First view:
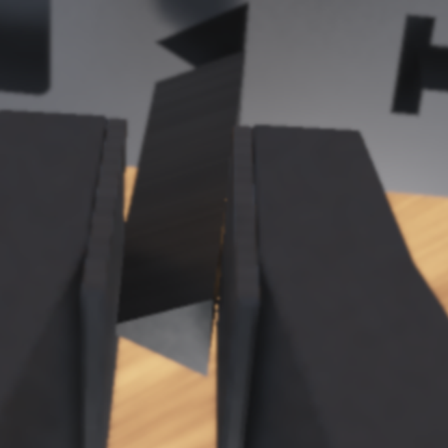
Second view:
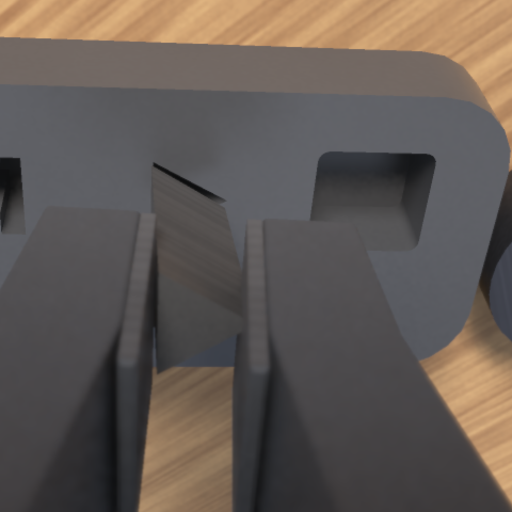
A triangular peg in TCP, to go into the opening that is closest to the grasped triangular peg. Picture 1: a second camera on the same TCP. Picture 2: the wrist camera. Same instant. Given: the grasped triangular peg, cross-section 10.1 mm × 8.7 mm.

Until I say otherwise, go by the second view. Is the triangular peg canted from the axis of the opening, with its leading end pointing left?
Yes
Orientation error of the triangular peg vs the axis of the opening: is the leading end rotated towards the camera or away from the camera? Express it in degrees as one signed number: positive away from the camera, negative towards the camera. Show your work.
Leading end at (175, 207)
30 mm back along its center line: (189, 319)
If it were straight, that would be at (183, 384)
The difference has a component of 58.6 px towards the camera
At about 8.15 px/mm, that's 58.6 / 8.15 = 7.2 mm
Its tail end leans asin(7.2 / 30) = 14° that way, so its leading end points away from the camera
Answer: 14
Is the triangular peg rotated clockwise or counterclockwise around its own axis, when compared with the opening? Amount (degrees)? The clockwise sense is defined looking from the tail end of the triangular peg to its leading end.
0°
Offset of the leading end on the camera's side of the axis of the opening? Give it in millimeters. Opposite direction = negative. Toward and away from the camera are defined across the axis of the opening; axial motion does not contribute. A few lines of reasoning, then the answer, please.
The second view: leading end at (175, 207), opening at (177, 199)
The first view: leading end at (213, 87), opening at (214, 47)
Let g be the gap along the axis, d the offset away from the second view's camera, and s the offset to the right in the second view
s ≈ -0.2 mm
In the second view it looks 0.8 mm out along the axis: 0.55 g + 0.84 d = 0.8
In the first view it looks 3.9 mm out along the axis: 0.41 g - 0.9 d + 0.16 s = 3.9
Solving: g = 4.8 mm, d = -2.2 mm
Answer: 2.2
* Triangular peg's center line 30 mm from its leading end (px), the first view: (175, 325)
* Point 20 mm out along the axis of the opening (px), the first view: (197, 140)
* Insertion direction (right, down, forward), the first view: [0.07, -0.50, 0.86]
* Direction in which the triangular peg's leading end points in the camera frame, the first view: [0.10, -0.69, 0.72]
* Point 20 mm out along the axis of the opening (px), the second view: (182, 302)
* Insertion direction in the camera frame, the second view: [-0.07, -0.60, 0.80]
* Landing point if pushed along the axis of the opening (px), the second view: (174, 184)
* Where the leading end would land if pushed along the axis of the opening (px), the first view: (217, 67)
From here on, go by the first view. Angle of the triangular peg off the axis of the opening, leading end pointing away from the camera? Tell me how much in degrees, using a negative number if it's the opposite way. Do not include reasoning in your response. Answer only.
-14
